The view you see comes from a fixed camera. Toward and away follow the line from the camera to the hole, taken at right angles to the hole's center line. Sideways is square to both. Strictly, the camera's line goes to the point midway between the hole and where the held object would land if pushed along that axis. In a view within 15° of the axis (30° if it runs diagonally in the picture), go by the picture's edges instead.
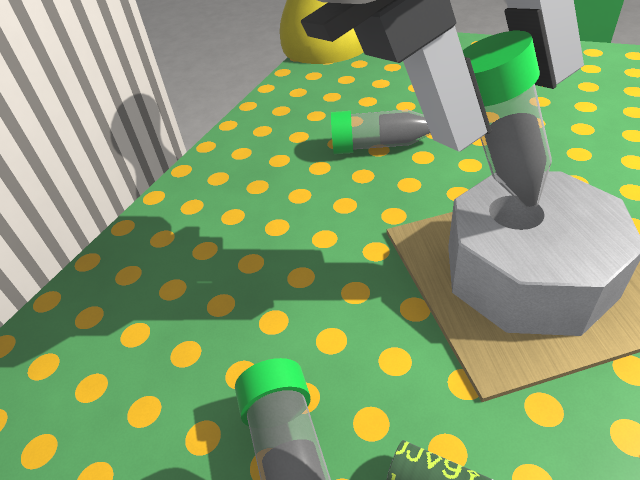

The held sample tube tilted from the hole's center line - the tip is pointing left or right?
Right
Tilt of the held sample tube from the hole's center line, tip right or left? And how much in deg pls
Right, 21°
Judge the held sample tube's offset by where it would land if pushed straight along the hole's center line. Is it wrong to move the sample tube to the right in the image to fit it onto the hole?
Yes
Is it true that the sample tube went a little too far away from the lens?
No
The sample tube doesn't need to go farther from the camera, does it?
Yes, it does.
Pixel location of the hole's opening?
(516, 212)
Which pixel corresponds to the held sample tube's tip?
(531, 204)
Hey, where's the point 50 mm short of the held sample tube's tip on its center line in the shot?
(505, 109)
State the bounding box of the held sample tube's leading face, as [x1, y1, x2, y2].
[524, 199, 538, 208]
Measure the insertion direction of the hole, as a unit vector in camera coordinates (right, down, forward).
[0.10, 0.72, 0.69]
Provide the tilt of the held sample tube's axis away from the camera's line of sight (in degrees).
51°
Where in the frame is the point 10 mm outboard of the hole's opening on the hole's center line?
(520, 195)
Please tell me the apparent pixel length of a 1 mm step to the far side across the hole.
1.4
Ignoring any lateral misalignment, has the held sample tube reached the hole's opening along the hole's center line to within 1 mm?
No
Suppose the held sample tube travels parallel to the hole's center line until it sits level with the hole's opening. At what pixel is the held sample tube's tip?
(526, 221)
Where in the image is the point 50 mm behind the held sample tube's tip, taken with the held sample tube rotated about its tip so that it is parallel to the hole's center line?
(557, 103)
